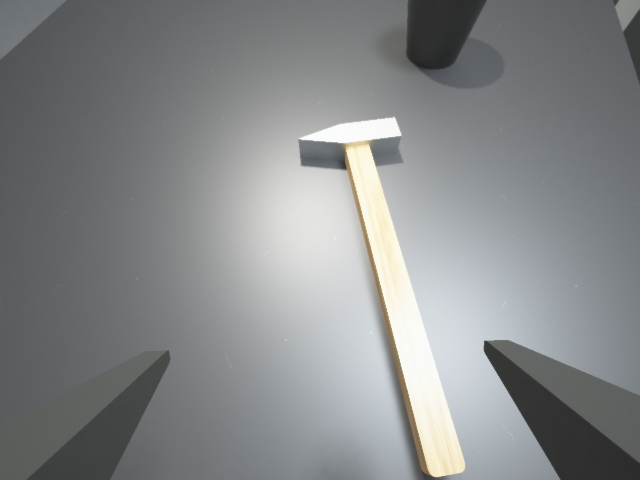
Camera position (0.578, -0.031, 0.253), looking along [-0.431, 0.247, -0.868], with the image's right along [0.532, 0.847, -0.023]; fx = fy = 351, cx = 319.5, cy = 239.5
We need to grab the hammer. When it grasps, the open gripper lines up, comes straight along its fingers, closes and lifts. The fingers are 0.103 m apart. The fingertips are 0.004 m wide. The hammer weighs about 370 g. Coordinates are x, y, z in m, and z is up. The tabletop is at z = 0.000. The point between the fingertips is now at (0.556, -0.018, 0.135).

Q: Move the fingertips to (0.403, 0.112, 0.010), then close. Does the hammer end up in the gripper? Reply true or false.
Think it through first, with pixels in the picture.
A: Open fingertips: (300, 159) and (412, 156)
Their height above the table: 0.010 m
Way in: clear.
The fingers overlap it by 0.012 m from their tips.
Width at the pads: 0.023 m
Once gripped, the pads press on it about 10° from head-on.
Weight: about 370 g
Center of mass: (361, 157)
The pads can hold that.
Answer: true
